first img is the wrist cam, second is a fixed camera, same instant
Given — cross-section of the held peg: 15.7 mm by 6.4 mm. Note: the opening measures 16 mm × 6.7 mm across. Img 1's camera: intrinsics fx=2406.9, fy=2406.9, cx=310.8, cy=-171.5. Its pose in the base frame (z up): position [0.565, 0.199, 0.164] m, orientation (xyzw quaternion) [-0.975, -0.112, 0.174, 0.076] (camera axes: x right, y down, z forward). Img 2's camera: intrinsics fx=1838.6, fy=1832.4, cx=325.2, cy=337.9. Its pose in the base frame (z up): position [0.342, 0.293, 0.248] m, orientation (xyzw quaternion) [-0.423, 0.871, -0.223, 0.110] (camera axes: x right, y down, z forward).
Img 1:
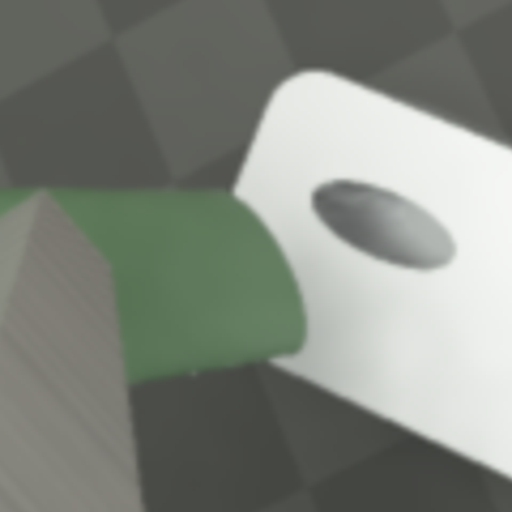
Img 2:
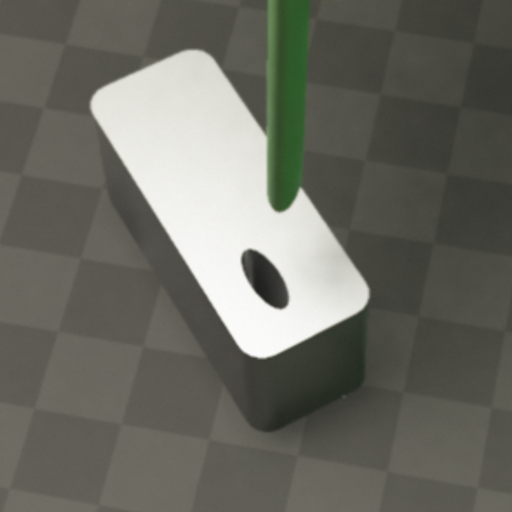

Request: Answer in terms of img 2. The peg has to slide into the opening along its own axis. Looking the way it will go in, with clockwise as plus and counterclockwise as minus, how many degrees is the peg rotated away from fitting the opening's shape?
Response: +37.1°

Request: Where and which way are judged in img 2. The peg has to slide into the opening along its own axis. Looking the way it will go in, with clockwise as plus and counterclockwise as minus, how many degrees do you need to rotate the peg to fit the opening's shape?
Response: -37.1°

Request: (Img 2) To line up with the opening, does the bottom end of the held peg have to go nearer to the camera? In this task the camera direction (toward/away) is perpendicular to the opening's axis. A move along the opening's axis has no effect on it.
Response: yes

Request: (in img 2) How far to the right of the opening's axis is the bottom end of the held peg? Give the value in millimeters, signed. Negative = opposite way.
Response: 4.7

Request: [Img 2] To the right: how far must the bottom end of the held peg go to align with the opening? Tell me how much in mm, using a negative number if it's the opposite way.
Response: -4.7

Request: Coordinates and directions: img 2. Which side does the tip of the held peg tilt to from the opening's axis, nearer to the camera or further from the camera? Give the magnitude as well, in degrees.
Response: 1.3 degrees nearer

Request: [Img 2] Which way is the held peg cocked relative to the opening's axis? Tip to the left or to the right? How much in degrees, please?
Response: 2.3 degrees left
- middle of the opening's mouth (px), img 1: (382, 224)
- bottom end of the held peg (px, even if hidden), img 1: (258, 271)
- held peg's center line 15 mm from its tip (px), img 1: (191, 276)
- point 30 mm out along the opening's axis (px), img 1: (280, 212)
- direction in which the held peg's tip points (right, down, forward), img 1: [0.34, 0.14, 0.93]
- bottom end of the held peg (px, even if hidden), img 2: (284, 181)
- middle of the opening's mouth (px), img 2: (264, 278)
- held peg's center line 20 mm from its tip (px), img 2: (286, 114)
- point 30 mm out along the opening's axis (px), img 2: (259, 195)
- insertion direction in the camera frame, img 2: [0.00, 0.48, 0.88]
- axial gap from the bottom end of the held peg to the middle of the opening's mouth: 30.4 mm
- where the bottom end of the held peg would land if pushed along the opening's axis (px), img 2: (288, 266)
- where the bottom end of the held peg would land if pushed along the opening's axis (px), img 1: (364, 277)
